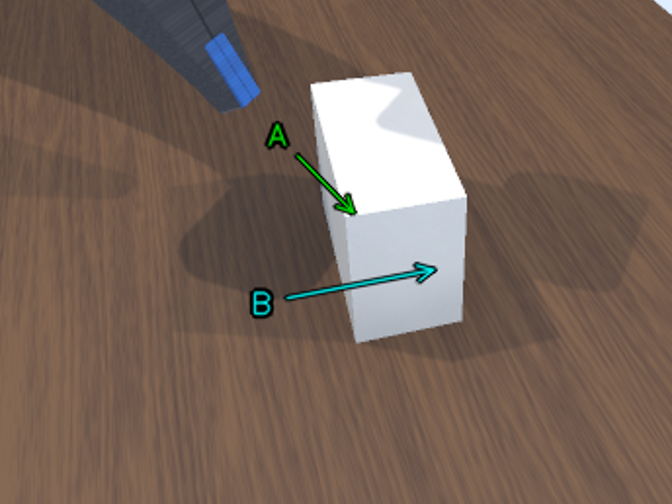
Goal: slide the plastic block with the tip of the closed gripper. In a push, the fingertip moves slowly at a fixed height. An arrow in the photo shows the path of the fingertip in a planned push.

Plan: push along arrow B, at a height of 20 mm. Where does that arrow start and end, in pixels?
From [286, 298] to [433, 270]

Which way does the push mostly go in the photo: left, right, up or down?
right

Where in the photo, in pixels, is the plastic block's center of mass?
[384, 200]

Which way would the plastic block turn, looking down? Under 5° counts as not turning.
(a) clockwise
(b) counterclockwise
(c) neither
b
